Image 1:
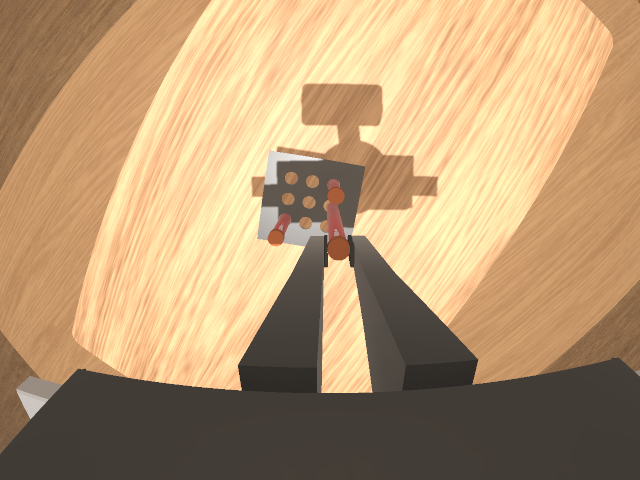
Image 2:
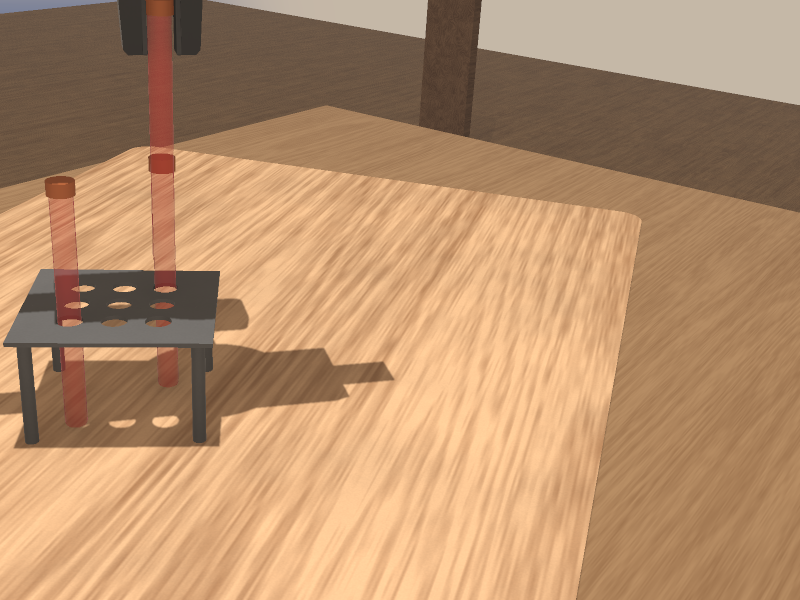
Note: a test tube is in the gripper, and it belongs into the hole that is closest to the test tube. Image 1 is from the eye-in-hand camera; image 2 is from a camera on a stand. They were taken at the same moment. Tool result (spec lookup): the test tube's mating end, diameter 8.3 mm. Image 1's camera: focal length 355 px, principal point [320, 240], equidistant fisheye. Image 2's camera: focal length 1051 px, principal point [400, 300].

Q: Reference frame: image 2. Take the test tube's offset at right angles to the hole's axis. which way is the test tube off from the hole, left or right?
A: right

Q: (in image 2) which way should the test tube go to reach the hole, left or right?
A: left

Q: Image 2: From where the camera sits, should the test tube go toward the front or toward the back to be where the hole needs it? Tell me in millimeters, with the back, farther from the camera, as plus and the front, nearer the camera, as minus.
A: -2 mm

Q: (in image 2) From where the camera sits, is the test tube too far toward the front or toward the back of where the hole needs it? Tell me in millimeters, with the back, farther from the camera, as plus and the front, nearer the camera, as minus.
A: +2 mm

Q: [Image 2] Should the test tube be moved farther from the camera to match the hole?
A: No
